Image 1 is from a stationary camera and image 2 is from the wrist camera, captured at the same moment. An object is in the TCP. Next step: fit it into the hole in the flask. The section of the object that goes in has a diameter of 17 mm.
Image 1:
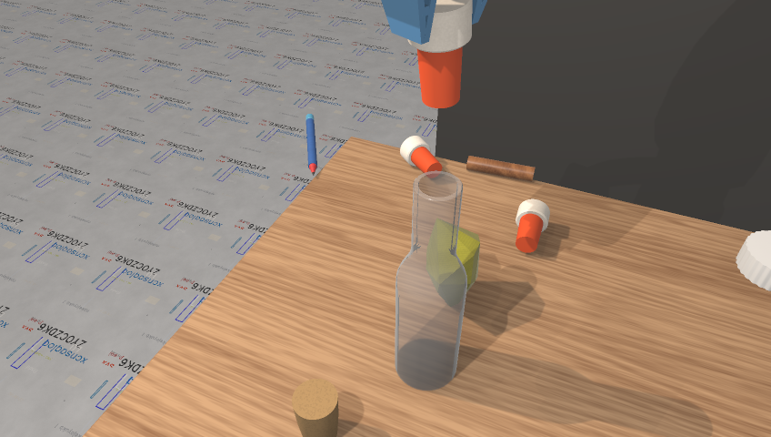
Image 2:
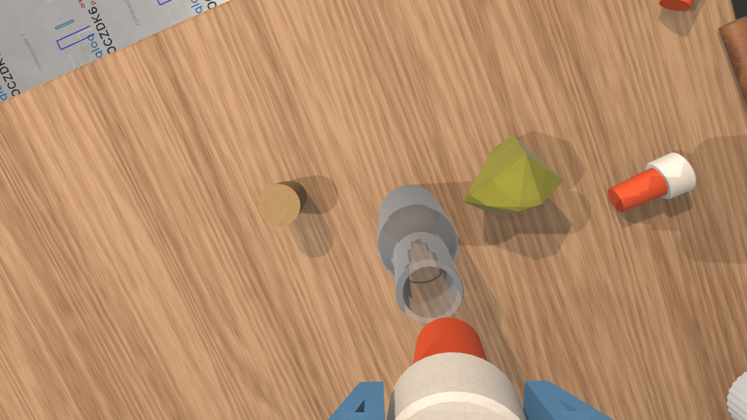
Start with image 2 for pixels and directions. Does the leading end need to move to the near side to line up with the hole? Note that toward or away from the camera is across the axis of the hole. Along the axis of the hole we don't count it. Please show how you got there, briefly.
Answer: Image 2: leading end at (448, 348), hole at (429, 292)
Image 1: leading end at (440, 98), hole at (438, 184)
Let g be the gap along the axis, d the offset away from image 2's camera, and s the offset to the right in image 2
s ≈ 1.1 mm
In image 2 it looks 13.6 mm out along the axis: 0.36 g + 0.93 d - 0.01 s = 13.6
In image 1 it looks 35.0 mm out along the axis: 0.8 g - 0.24 d + 0.55 s = 35.0
Solving: g = 42.5 mm, d = -1.8 mm
Answer: No

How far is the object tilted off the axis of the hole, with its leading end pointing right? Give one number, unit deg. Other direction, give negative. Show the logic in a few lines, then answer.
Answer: Leading end at (448, 348)
20 mm back along its center line: (452, 394)
If it were straight, that would be at (461, 397)
The difference has a component of 8.4 px left
At about 5.15 px/mm, that's 8.4 / 5.15 = 1.6 mm
Its rear end leans asin(1.6 / 20) = 5° that way, so its leading end points right
Answer: 5

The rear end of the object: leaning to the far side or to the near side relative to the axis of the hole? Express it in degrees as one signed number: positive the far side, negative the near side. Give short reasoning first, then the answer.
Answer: If it were straight, the object would be seen about 28° from end-on
It's seen about 26° from end-on
Its rear end leans 28 - 26 = 2° to the near side, so its leading end points to the far side
Answer: -2

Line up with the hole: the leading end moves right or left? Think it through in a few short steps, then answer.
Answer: Leading end at (448, 348), hole at (429, 292)
Gap along the axis ≈ 42.6 mm
Pushed straight in, it lands at (431, 286)
Its miss has a component of 3.3 px right
Scale that way ≈ 3.04 px/mm
Offset = 3.3 / 3.04 = 1.1 mm
Answer: Left
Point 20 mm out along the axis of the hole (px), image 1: (440, 147)
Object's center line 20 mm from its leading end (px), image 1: (439, 52)
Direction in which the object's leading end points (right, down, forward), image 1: [0.08, 0.73, 0.68]
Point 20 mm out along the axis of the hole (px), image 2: (436, 317)
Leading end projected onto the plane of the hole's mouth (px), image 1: (435, 182)

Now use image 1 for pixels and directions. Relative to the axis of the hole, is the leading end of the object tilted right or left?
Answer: Right

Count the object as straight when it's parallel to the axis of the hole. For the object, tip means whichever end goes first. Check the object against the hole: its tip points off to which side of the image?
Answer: Right
